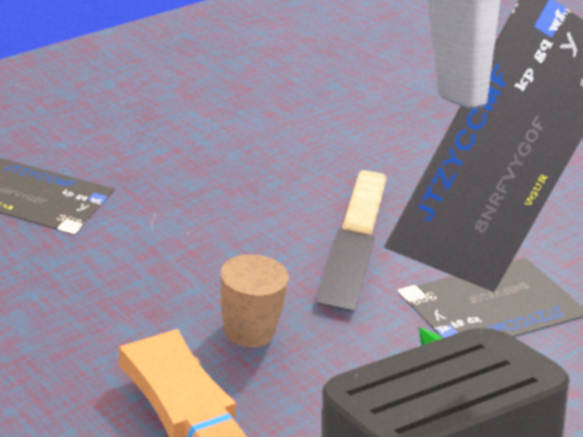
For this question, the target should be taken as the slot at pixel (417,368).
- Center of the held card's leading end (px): [441, 270]
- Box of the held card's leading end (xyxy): [386, 248, 491, 291]
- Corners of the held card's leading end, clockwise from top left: [386, 248], [489, 290], [491, 291], [388, 249]
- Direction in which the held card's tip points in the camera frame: [-0.44, 0.88, 0.17]
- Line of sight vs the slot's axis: 58°
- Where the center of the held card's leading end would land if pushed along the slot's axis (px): [435, 378]
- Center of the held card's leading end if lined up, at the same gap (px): [421, 262]
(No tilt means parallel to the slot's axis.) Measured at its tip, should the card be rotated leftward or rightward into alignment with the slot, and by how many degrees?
Rightward, 25°
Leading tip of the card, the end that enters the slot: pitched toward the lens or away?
Toward the lens
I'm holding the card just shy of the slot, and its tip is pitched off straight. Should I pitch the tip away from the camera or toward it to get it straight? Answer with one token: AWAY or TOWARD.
AWAY
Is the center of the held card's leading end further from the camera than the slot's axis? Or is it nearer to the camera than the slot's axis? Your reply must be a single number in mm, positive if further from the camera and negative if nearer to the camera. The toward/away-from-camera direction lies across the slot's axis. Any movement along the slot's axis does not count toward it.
-4.9
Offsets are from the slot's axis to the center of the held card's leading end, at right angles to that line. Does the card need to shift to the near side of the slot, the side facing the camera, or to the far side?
far
